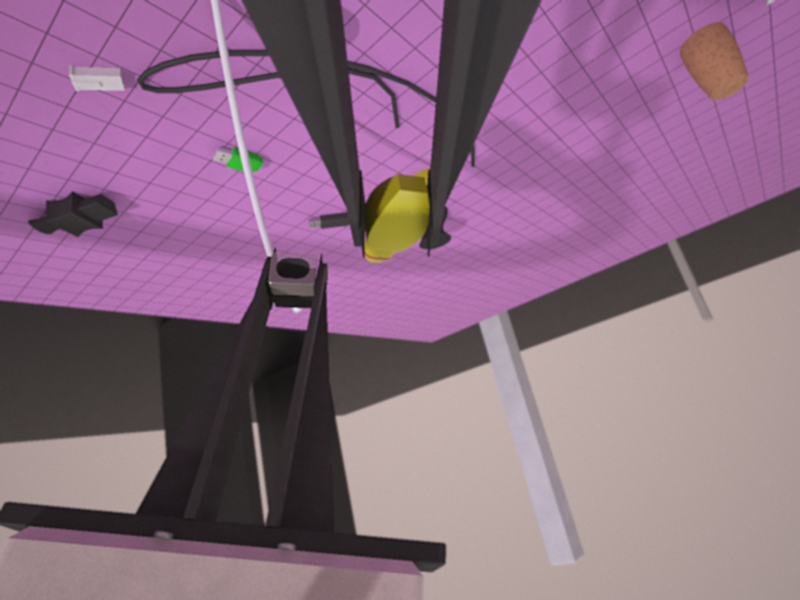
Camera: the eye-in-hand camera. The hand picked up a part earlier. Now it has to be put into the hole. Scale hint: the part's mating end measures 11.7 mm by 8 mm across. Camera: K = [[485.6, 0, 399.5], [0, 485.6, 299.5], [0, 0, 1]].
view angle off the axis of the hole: 29.9 degrees
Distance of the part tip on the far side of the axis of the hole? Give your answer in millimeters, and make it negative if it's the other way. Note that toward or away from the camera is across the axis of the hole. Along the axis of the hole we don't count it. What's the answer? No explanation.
-5.8
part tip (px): (374, 257)
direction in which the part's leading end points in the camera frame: [-0.31, 0.43, 0.85]
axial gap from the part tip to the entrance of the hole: 17.7 mm
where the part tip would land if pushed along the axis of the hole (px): (370, 280)
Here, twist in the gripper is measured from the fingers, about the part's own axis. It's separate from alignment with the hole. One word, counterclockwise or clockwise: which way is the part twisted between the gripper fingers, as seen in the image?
counterclockwise
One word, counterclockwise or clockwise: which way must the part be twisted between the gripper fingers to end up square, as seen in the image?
clockwise
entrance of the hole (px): (293, 268)
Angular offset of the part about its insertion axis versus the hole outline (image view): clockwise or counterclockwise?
counterclockwise
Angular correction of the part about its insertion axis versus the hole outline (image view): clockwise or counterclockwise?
clockwise
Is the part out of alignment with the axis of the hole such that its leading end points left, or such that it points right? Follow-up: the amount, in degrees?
11.2 degrees left
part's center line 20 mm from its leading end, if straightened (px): (378, 226)
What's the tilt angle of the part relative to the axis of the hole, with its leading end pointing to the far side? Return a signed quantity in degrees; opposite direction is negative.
0.0
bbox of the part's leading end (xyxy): [366, 252, 381, 262]
